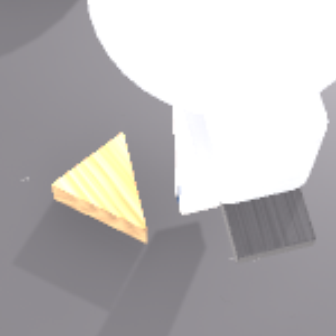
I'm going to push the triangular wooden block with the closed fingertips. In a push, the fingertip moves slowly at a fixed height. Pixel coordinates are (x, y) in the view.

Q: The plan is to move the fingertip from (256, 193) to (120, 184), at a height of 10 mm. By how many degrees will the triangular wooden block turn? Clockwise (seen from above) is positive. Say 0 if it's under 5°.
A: 0
